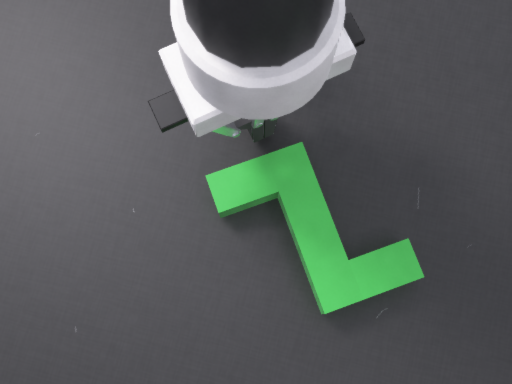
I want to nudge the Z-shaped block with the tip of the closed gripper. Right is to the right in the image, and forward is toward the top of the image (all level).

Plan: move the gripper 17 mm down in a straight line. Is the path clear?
No.
